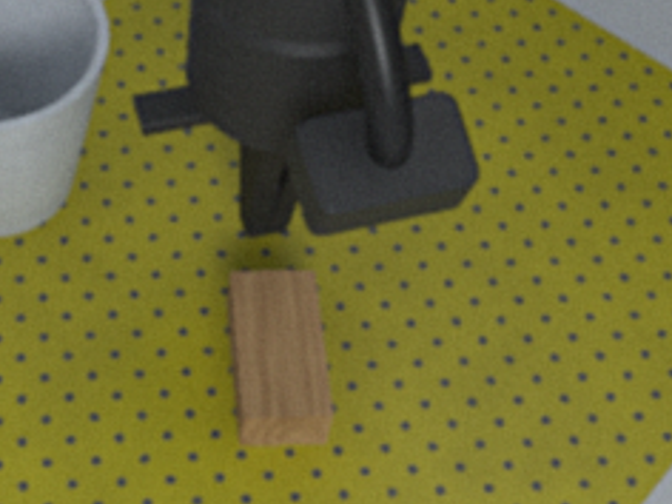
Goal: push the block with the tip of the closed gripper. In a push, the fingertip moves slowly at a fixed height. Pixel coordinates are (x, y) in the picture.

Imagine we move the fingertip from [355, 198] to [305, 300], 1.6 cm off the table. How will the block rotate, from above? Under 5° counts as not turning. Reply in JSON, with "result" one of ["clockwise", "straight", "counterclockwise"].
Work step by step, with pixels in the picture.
In the picture, it goes mostly down.
The center of mass is at [277, 356]. Projected to the push's height, it's at [279, 348].
The push's line passes through the center of mass.
Pushing down, through the center of mass, slides it with almost no turn.
Answer: {"result": "straight"}
